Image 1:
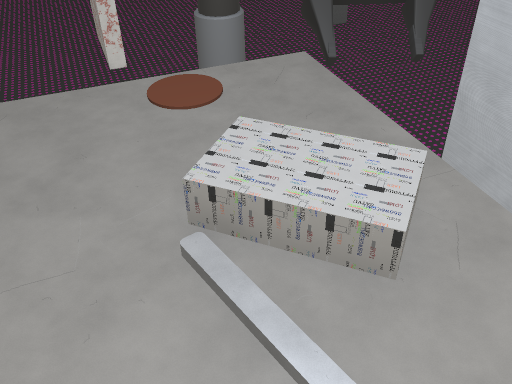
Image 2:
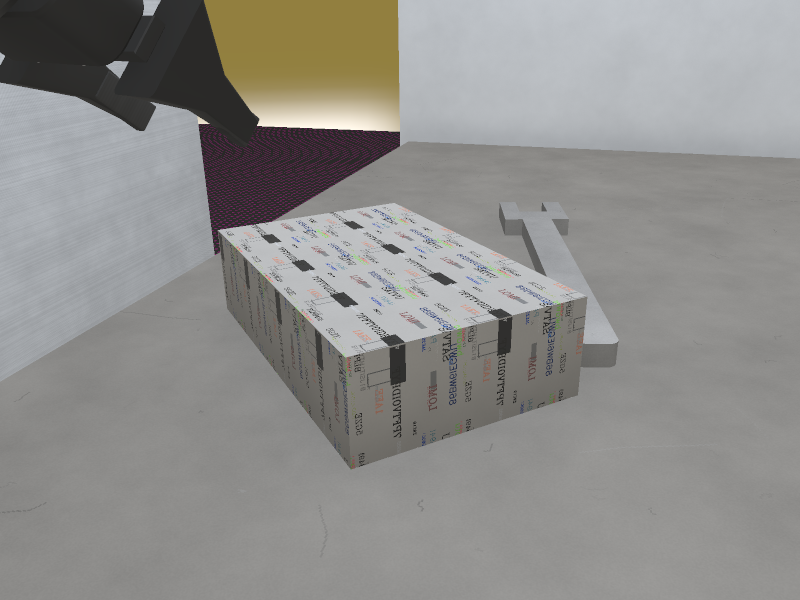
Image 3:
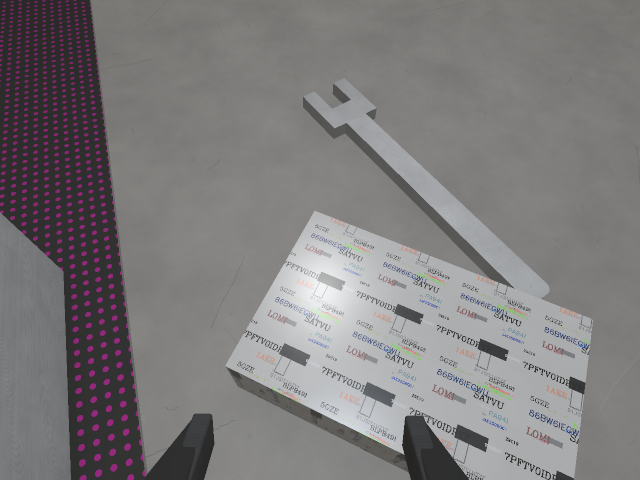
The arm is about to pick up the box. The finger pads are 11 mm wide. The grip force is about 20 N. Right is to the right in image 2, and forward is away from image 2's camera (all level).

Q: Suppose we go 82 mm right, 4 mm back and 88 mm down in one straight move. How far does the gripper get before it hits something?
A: About 89 mm
